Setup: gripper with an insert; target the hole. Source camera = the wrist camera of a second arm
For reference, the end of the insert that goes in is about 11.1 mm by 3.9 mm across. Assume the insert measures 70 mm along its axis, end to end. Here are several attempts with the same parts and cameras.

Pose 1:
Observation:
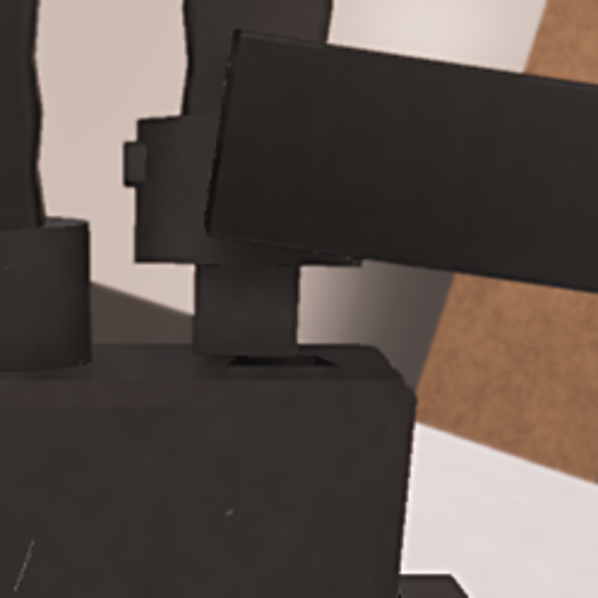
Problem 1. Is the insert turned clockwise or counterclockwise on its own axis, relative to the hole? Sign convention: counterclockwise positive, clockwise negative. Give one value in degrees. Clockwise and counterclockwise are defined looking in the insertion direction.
-4.5

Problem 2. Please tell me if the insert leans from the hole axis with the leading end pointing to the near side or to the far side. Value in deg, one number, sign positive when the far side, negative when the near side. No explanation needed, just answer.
-10.8

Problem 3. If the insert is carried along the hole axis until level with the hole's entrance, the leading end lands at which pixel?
(243, 359)

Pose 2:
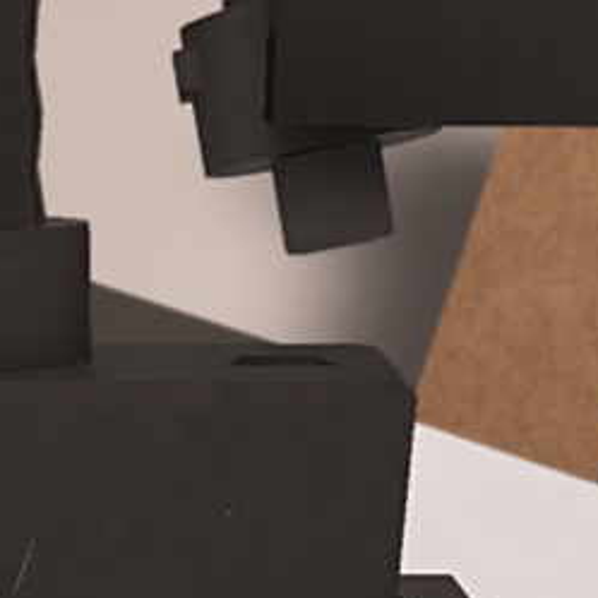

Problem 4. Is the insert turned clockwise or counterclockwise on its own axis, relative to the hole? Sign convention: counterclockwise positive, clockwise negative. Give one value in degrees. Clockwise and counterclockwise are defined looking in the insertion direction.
0.5

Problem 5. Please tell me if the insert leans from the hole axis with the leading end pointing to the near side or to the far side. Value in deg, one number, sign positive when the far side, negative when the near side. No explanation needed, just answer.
-14.8

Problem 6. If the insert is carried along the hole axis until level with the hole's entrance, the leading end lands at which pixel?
(329, 364)
